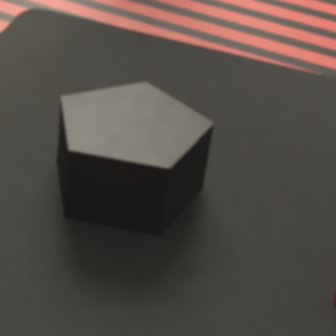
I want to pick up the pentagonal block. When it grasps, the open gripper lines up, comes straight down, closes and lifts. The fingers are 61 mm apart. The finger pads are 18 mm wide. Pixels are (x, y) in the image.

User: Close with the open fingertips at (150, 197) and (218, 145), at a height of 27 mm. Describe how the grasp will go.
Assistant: It's held firmly, and lifts cleanly.
